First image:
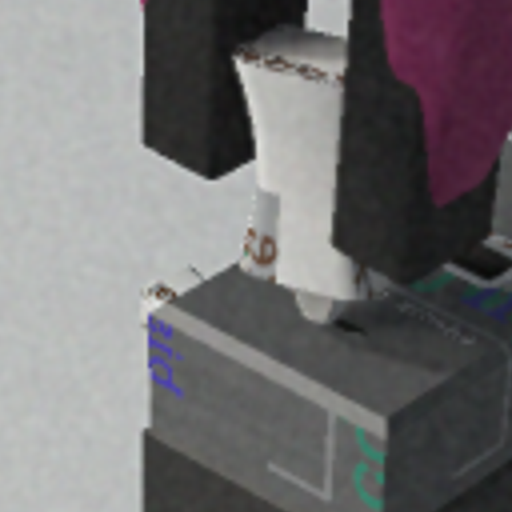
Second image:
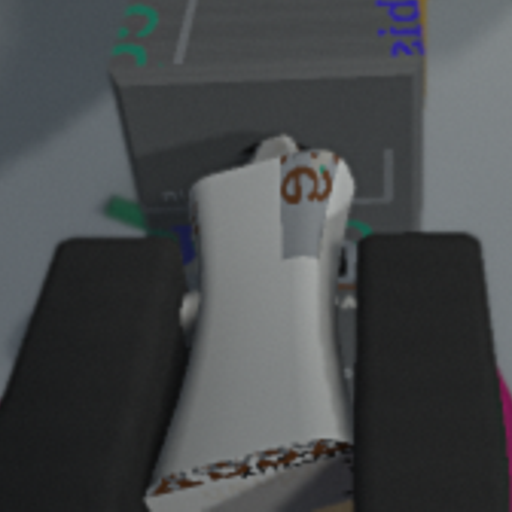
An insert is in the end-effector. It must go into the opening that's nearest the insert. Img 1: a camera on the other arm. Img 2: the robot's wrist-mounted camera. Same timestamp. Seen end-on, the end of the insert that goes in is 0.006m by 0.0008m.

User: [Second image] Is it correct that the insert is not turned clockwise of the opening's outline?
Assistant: Yes
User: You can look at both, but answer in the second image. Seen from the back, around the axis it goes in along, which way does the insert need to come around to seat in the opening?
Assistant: Clockwise
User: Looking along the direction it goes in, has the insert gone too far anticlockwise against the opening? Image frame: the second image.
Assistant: Yes
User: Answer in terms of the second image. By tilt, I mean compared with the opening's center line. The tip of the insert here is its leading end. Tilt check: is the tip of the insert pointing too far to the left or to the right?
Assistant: left
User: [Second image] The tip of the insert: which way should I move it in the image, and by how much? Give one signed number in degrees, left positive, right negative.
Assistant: -2°
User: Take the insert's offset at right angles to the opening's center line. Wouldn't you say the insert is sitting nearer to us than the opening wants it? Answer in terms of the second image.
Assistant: Yes
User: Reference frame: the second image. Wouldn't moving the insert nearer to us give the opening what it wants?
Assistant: No
